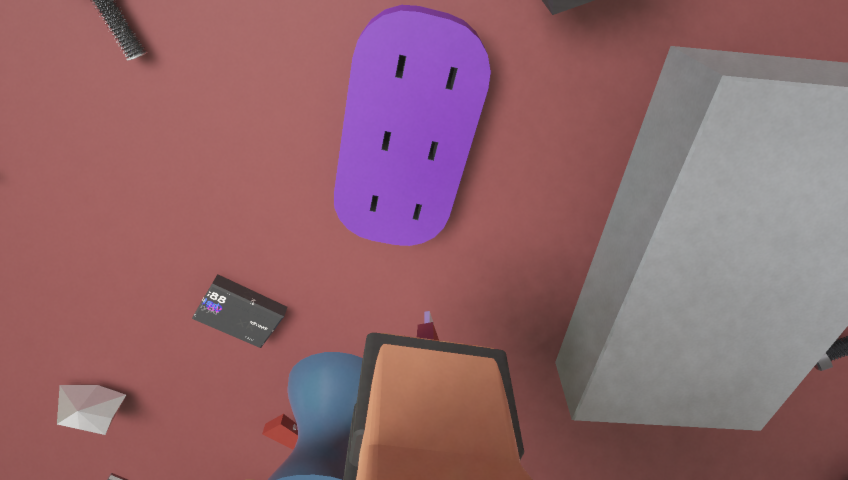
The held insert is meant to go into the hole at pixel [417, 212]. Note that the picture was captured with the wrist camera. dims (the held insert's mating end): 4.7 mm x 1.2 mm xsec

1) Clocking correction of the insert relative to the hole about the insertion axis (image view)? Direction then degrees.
CW 27 deg

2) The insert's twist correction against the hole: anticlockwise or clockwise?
The twist correction is clockwise.

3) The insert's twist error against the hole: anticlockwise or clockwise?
The twist error is anticlockwise.

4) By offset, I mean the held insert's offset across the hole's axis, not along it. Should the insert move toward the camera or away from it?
toward

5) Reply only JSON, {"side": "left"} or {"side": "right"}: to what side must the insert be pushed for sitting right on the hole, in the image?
{"side": "left"}

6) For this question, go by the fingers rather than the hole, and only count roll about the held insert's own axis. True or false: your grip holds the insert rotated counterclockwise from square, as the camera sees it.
True

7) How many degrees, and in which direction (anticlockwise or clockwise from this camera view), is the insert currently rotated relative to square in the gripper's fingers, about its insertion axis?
25°, anticlockwise
